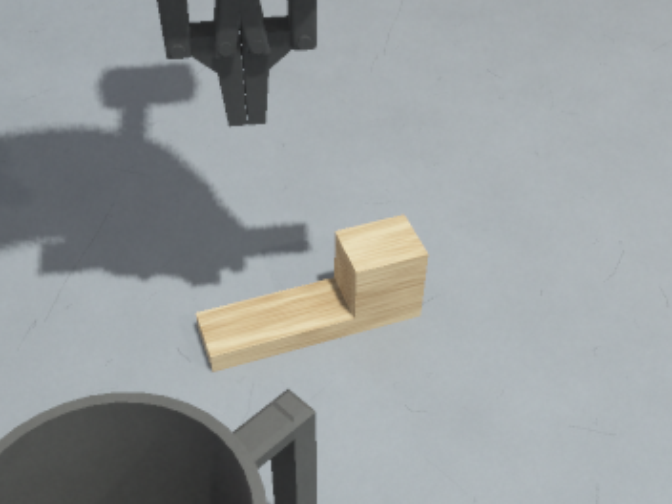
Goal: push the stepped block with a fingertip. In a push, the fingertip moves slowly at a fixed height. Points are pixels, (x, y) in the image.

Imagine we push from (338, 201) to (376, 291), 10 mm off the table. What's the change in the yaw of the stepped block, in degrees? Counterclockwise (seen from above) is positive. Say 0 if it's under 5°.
-22
